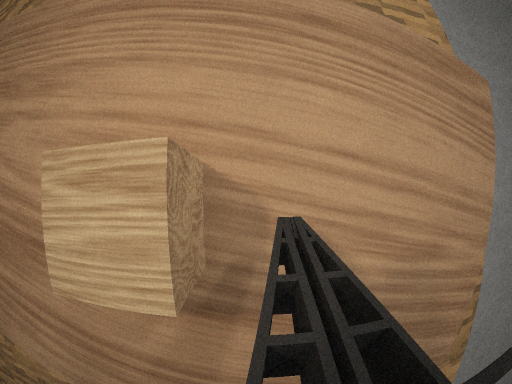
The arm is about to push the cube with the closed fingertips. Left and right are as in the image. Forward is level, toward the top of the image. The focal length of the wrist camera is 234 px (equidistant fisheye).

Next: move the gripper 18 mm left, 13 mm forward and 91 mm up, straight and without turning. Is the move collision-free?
Yes

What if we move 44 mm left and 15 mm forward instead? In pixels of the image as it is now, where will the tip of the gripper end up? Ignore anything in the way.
(195, 191)

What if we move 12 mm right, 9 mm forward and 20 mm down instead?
(304, 202)

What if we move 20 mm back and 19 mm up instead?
(295, 278)

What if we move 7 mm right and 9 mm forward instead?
(304, 204)

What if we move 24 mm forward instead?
(288, 172)
